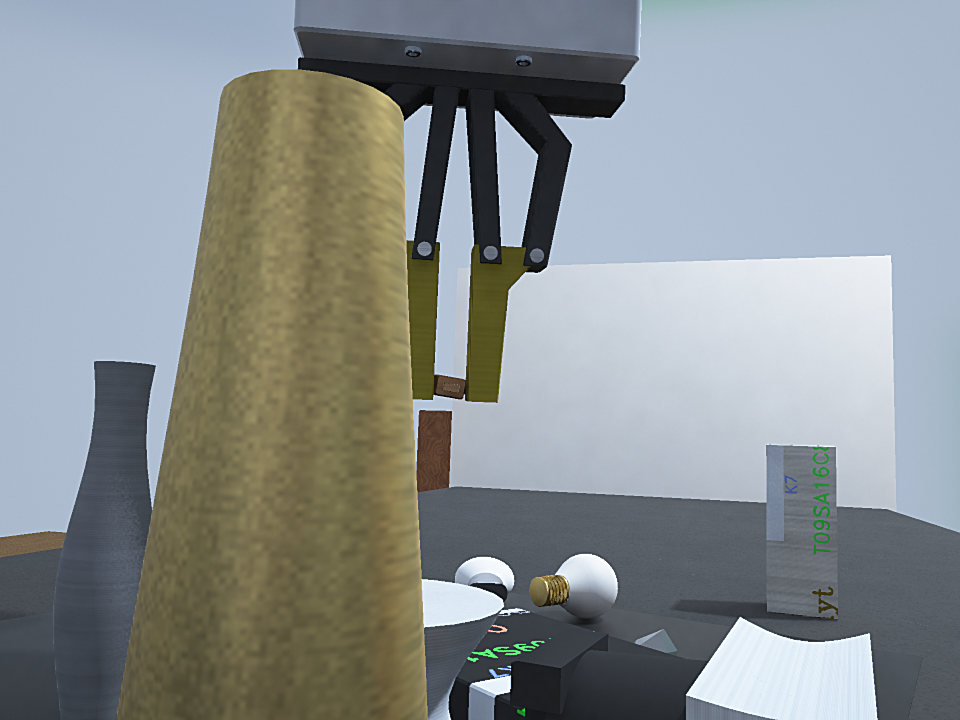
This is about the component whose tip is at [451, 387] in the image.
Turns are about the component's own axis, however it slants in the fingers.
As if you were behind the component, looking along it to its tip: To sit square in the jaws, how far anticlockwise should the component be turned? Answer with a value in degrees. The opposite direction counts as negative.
-7
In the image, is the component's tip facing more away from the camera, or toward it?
Toward
